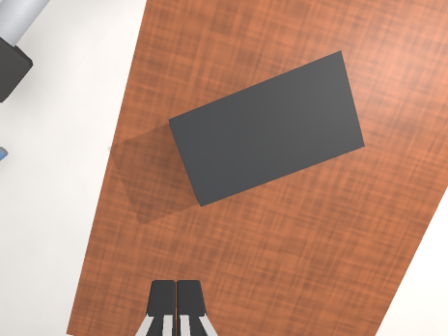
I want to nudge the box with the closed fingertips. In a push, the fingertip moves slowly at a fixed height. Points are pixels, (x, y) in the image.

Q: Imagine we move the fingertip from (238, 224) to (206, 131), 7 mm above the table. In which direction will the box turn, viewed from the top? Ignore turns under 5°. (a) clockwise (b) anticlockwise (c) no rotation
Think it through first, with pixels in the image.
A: In the image, it goes mostly up.
The center of mass is at (257, 135). Projected to the push's height, it's at (252, 136).
The push's line passes left of the center of mass.
Pushing up, left of the center of mass, turns it clockwise.
Answer: a
